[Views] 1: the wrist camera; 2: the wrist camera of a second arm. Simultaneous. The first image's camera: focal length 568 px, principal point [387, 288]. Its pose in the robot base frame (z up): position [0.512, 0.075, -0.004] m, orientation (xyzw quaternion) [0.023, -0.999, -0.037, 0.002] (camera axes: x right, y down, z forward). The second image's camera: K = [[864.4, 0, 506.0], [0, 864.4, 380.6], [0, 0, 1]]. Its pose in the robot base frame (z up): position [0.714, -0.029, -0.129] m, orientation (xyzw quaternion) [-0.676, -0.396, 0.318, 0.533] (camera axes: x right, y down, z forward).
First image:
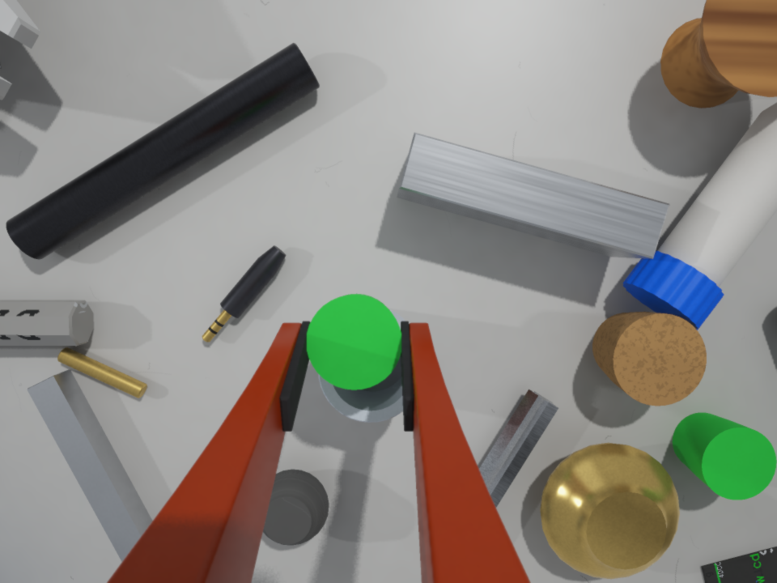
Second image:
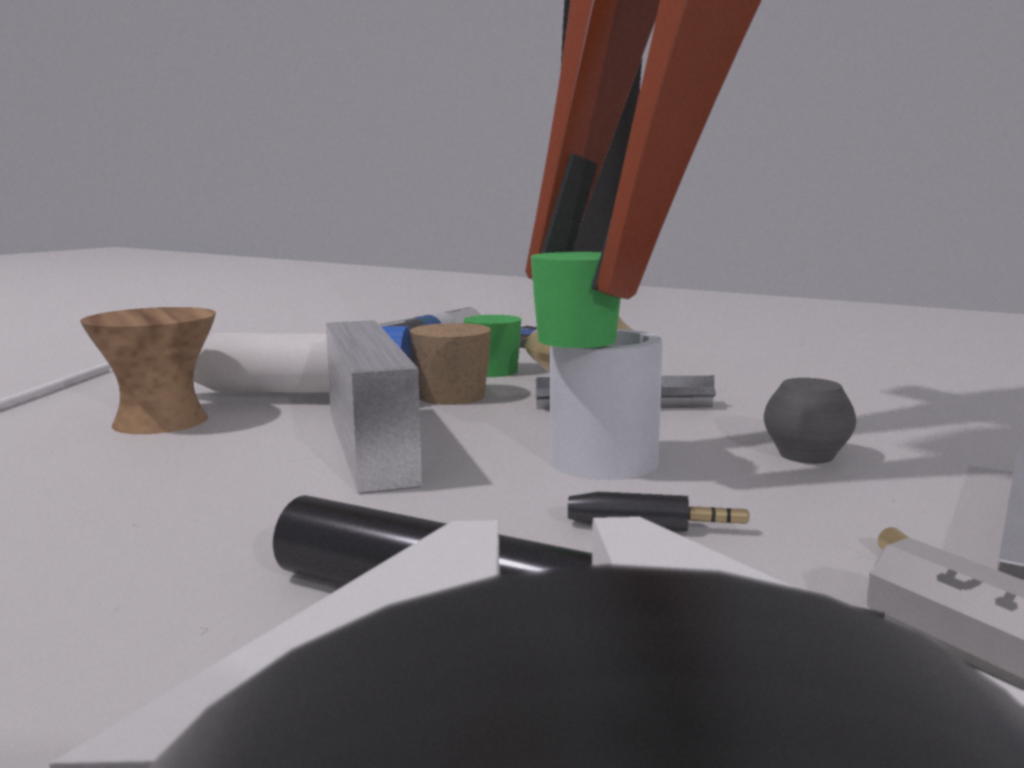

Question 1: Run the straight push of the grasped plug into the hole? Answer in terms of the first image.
Not yet. Move the grasped plug 0.36 cm to the right and 1.29 cm toward the bottom of the picture. Then slide it straight in.
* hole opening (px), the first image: [370, 371]
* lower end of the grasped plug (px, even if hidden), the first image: [358, 329]
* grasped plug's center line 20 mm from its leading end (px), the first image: [354, 340]
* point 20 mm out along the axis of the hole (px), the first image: [368, 387]
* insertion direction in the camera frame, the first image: [0.00, -0.07, 1.00]
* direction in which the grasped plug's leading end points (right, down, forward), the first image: [-0.01, -0.07, 1.00]
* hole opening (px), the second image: [606, 337]
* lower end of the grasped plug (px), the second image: [576, 340]
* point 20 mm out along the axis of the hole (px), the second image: [607, 267]
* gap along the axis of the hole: 0.10 cm
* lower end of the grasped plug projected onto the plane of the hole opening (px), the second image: [576, 344]
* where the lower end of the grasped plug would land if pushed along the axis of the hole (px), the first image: [358, 329]
